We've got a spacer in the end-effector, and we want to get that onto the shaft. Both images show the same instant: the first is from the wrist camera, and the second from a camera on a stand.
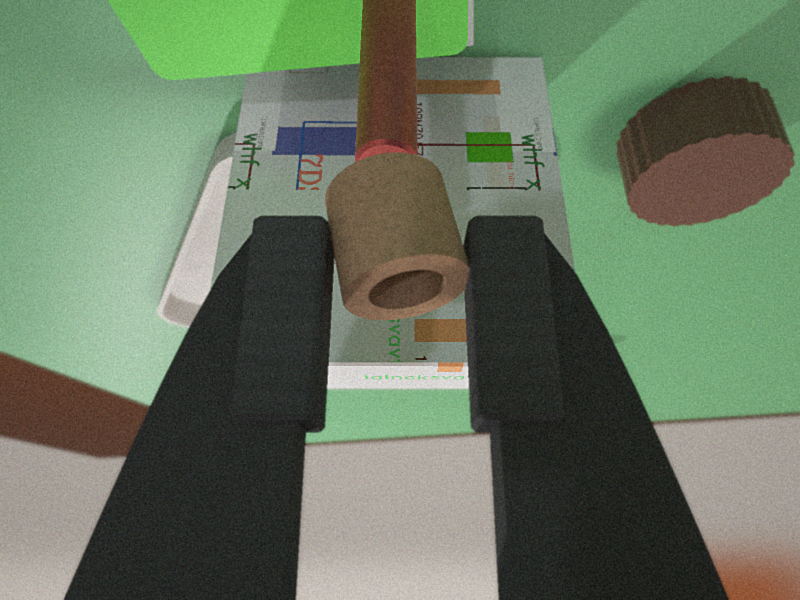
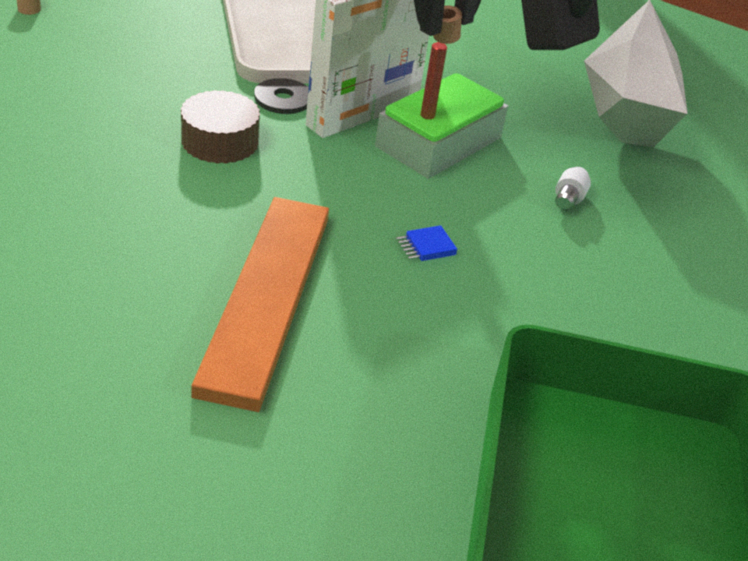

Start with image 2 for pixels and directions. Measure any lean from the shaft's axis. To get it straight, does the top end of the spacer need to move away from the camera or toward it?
Away
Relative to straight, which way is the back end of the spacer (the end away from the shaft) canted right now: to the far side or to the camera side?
Camera side
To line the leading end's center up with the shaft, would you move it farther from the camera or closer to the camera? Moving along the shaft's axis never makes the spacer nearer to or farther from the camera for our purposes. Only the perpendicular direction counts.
farther
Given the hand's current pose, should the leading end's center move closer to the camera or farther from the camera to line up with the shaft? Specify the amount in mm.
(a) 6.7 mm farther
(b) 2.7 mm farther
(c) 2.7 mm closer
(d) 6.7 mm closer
b
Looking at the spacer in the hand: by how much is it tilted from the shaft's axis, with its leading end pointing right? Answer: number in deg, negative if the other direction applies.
7.0
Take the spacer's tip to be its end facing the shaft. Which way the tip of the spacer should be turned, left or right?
It should be turned to the left.
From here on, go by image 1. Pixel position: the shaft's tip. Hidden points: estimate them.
[386, 163]
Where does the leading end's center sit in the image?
[384, 192]
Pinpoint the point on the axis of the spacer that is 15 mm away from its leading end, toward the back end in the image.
[407, 288]
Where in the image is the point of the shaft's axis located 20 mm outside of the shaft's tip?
[384, 284]
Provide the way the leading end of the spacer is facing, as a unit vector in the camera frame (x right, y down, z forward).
[-0.20, -0.87, 0.44]
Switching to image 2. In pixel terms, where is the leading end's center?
[446, 35]
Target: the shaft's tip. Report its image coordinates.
[439, 45]
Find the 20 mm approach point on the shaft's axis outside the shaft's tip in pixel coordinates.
[445, 14]
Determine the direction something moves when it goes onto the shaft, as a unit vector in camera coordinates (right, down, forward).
[-0.11, 0.75, 0.65]
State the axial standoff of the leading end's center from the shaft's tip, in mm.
8.2 mm
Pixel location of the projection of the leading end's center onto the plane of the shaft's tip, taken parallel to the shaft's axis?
[444, 48]
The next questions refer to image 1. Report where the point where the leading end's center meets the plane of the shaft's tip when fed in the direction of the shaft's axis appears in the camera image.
[385, 144]
